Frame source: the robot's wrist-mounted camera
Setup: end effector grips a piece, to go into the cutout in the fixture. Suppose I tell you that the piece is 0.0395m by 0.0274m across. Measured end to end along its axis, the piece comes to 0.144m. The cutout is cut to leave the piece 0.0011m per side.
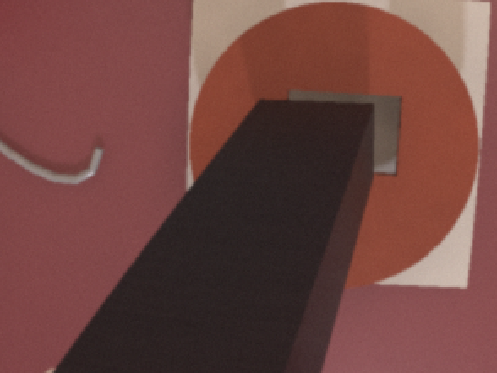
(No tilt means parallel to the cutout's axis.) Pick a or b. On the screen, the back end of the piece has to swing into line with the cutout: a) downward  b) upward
b

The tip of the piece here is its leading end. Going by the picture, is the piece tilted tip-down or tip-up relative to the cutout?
tip-up

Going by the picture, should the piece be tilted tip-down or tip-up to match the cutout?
tip-down

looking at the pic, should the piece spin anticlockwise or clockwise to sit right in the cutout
clockwise

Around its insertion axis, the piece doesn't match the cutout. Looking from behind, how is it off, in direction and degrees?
Counter-clockwise by 3°

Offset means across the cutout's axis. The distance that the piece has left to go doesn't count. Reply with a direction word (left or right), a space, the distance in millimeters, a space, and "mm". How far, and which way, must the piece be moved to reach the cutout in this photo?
right 8.8 mm

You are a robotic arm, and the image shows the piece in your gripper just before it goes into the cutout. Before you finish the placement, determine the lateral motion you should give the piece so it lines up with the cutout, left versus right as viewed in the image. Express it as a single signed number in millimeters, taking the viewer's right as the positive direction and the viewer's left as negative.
+8.8 mm

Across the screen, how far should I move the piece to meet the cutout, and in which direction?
8.8 mm to the right

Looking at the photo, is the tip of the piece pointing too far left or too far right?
It's pointing too far right.

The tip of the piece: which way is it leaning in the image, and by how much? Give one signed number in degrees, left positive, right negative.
-9°
